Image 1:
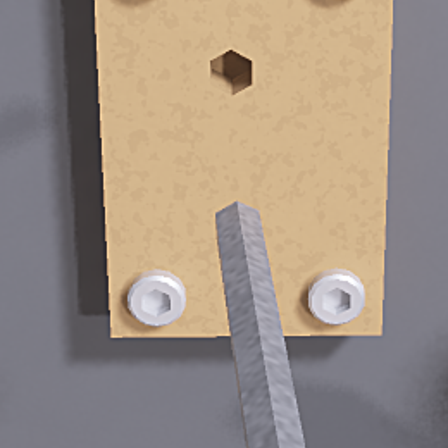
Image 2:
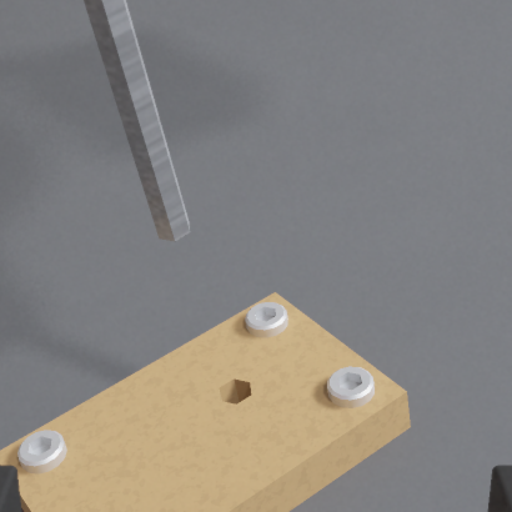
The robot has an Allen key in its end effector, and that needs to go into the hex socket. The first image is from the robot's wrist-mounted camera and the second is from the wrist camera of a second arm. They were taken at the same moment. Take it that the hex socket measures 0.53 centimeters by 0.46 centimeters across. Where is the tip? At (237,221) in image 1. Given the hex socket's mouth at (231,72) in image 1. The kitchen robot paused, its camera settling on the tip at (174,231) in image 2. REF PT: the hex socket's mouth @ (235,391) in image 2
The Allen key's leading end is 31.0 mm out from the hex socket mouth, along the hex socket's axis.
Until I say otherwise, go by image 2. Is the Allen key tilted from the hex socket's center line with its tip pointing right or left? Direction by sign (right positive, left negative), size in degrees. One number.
2
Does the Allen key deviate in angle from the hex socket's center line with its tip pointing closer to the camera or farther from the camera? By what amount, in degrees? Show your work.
If it were straight, the Allen key would be seen about 57° from end-on
It's seen about 50° from end-on
Its back end leans 57 - 50 = 7° closer to the camera, so its tip points farther from the camera
Final answer: 7° farther
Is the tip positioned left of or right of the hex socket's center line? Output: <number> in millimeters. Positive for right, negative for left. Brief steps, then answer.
Tip at (174,231), hex socket at (235,391)
Gap along the axis ≈ 31.0 mm
Pushed straight in, it lands at (218,406)
Its miss has a component of 19.5 px left
Scale that way ≈ 6.96 px/mm
Offset = 19.5 / 6.96 = 2.8 mm
Final answer: -2.8
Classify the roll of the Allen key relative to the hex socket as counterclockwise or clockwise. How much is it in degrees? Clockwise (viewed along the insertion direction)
1° counterclockwise
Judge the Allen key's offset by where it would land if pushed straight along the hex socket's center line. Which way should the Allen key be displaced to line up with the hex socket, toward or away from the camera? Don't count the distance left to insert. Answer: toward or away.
away
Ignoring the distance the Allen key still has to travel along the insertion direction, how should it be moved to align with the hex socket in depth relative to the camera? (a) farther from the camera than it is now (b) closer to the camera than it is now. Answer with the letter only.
a
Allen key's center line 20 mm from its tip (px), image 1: (257,342)
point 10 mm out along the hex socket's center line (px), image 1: (230,105)
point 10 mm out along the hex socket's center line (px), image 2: (222,339)
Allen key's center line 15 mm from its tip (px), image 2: (145,135)
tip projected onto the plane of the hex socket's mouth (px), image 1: (240,103)
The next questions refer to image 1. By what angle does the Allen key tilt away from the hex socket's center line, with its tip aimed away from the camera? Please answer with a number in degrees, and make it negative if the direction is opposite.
-4
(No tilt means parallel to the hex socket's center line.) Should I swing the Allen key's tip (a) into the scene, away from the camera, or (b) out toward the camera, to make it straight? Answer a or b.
a
